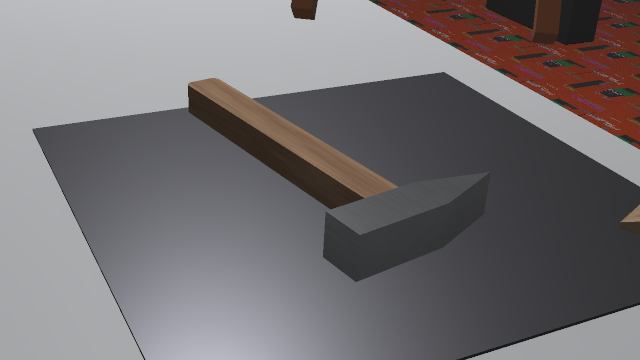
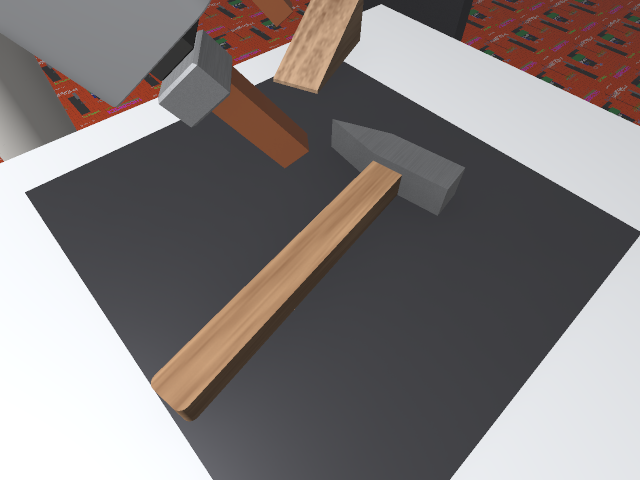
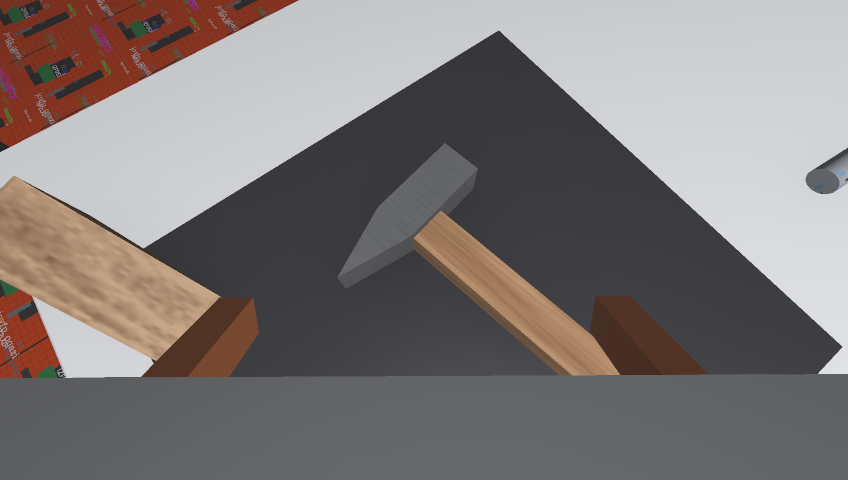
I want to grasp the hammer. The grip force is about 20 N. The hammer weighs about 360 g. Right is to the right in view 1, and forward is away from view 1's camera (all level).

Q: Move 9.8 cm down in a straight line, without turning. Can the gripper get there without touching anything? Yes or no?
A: No
